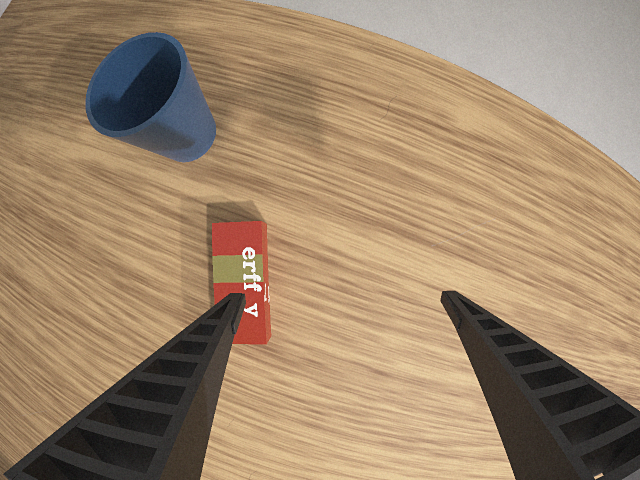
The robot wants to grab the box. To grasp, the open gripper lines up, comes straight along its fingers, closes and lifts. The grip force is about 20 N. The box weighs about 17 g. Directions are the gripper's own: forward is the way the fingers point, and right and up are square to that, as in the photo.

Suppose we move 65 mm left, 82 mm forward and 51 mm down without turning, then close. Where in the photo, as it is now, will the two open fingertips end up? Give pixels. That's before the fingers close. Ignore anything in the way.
(185, 294) and (289, 296)

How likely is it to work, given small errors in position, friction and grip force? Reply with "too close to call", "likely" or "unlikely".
too close to call

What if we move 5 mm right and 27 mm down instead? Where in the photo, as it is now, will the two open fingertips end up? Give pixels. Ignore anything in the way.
(265, 353) and (439, 349)

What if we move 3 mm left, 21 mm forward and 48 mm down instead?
(258, 356) and (404, 354)

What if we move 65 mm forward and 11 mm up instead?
(267, 214) and (404, 214)

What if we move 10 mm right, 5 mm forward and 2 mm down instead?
(275, 296) and (458, 292)
